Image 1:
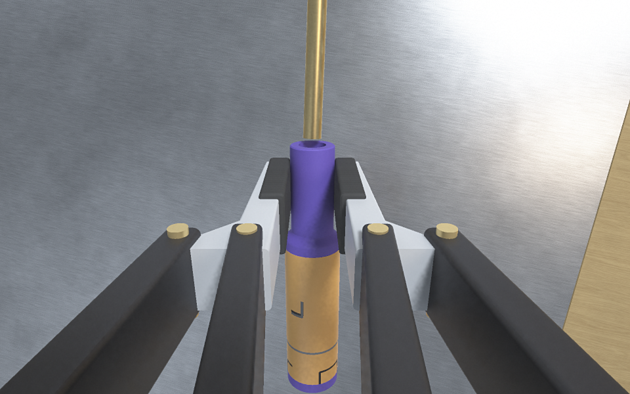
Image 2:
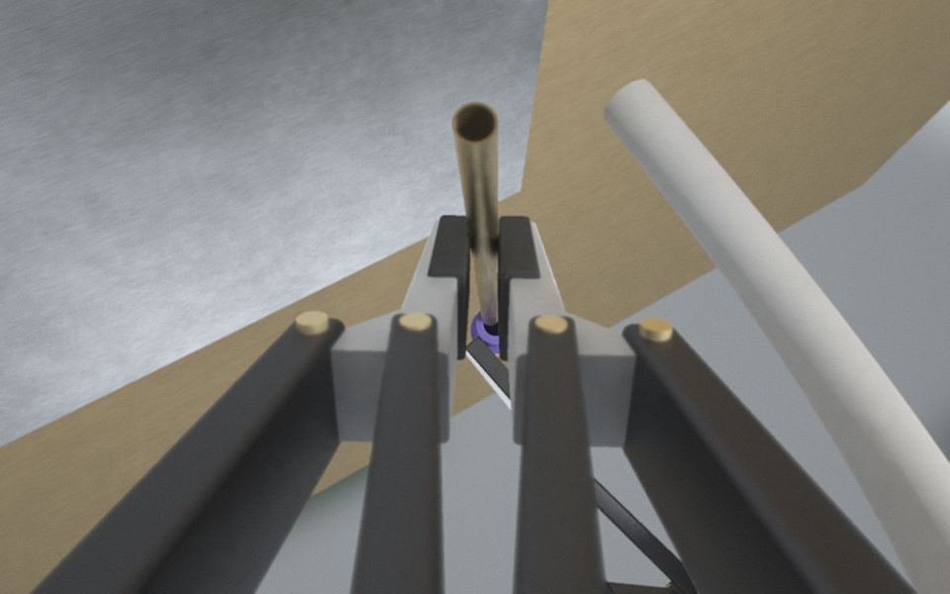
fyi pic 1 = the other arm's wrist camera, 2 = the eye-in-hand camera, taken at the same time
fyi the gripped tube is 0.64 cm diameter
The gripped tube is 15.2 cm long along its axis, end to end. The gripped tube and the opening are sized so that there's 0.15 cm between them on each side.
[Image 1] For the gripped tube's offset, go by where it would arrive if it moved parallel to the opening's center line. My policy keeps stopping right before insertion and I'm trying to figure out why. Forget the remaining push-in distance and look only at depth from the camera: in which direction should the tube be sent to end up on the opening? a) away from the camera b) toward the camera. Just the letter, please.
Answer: b

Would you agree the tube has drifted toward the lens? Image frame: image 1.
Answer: No

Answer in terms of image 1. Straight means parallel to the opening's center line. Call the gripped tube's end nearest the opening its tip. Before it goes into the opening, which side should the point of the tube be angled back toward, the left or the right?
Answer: It should be angled back toward the right.

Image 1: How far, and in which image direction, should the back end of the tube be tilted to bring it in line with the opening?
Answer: 2° to the left

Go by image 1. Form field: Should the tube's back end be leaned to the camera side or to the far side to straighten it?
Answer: The back end should be leaned 5° to the camera side.

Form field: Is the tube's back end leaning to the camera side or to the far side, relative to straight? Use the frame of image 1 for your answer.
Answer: The back end leans 5° to the far side.

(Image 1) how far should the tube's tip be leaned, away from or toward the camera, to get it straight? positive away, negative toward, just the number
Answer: +5°
